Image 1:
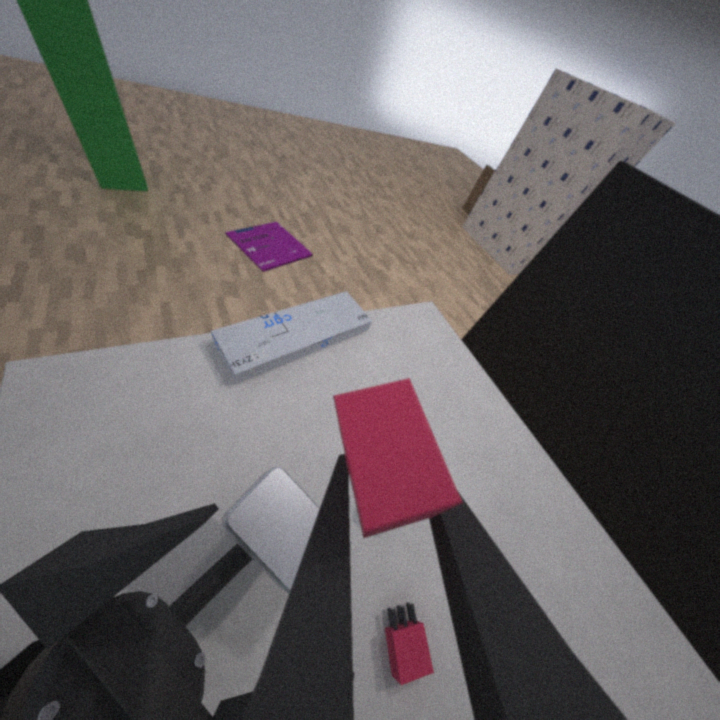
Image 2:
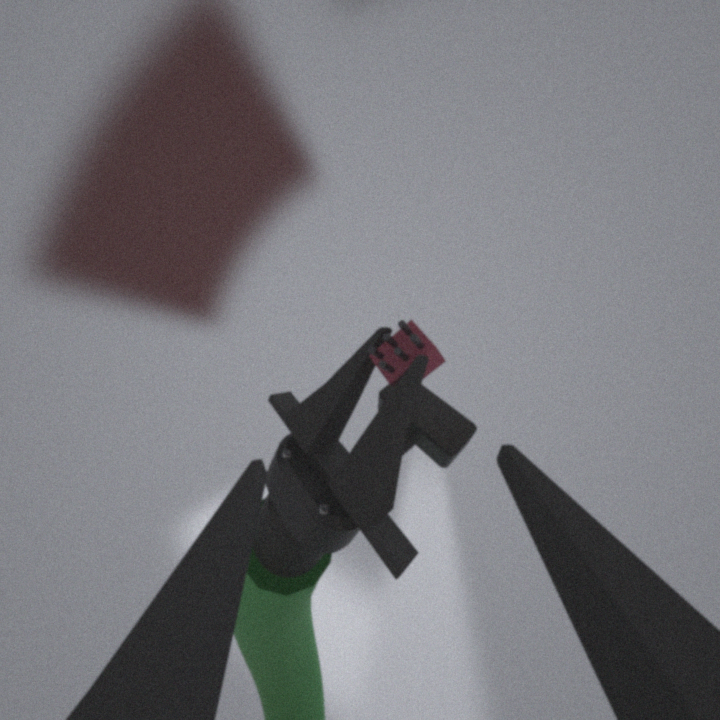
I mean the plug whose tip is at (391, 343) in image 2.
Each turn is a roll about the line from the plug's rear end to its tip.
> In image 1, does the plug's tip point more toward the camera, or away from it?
away
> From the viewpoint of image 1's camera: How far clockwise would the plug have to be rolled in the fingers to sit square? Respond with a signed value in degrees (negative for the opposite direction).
11
